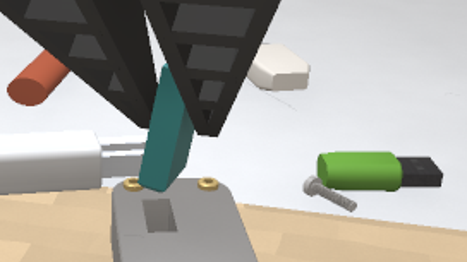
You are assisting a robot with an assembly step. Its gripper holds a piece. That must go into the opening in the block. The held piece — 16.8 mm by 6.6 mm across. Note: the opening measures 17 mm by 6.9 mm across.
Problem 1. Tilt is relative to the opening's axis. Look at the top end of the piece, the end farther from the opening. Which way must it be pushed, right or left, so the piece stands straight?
Left
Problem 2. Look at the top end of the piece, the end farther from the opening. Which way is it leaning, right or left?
Right
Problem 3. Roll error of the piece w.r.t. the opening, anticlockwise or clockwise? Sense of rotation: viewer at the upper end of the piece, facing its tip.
Clockwise
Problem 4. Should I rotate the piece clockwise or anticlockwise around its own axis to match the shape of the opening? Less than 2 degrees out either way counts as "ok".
Anticlockwise
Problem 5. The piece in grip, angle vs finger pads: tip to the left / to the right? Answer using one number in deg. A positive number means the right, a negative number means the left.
-11
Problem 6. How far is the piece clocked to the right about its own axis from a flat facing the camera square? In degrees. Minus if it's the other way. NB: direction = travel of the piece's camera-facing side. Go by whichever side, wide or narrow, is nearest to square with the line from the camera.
-12
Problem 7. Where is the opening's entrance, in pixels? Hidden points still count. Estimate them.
(159, 215)
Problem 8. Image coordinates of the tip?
(161, 179)
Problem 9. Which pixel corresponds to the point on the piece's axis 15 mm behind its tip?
(174, 119)
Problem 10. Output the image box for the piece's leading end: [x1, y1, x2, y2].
[142, 166, 178, 192]
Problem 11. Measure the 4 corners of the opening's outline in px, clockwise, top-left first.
(141, 199), (169, 199), (177, 232), (147, 232)
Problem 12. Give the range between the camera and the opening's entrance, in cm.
21.6 cm
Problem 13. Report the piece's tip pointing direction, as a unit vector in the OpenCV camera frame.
[-0.18, 0.87, 0.47]
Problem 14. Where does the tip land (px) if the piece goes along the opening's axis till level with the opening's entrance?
(159, 215)
